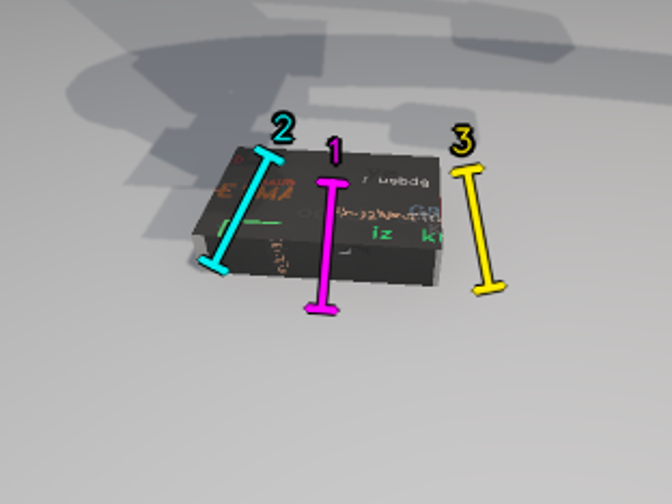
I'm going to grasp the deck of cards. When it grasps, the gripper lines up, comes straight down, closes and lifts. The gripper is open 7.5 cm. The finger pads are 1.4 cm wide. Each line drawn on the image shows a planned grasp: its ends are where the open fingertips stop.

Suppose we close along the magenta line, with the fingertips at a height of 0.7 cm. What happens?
A finger hits the deck of cards on the way in.
